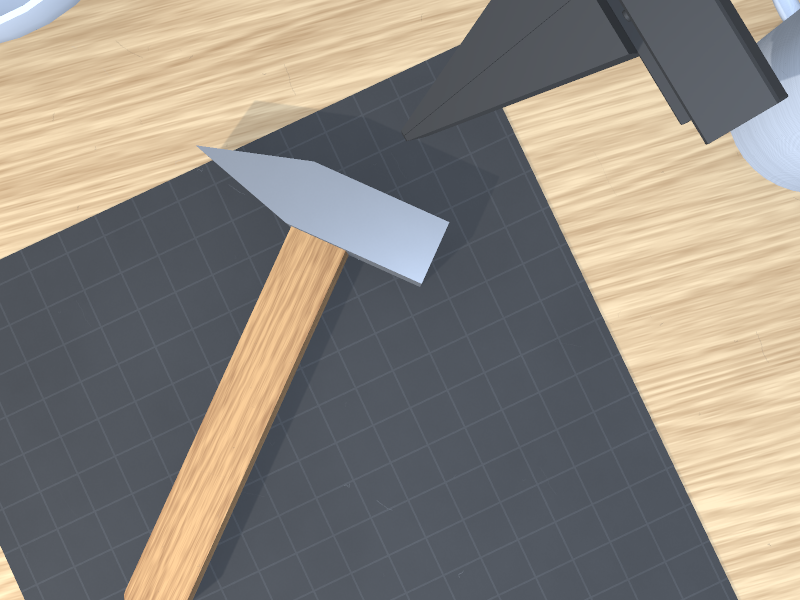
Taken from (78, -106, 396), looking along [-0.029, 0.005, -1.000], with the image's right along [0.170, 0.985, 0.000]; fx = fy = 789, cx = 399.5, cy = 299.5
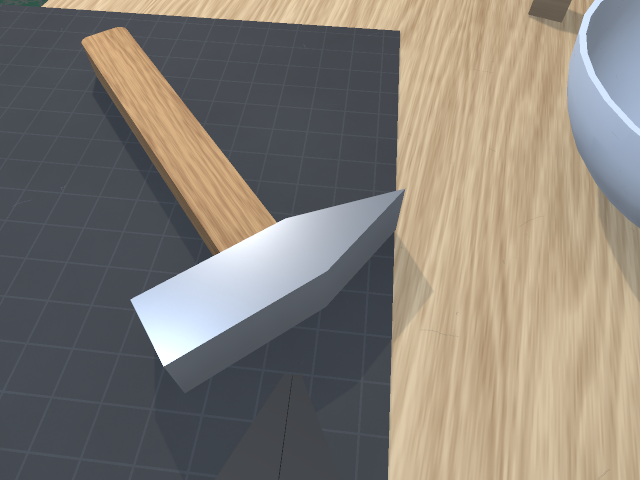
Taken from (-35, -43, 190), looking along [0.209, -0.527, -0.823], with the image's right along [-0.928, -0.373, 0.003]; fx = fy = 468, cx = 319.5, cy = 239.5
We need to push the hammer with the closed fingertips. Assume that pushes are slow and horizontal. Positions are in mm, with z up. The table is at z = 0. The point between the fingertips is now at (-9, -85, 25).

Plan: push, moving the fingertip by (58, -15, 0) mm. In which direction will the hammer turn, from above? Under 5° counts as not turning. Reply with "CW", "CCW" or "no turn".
CW
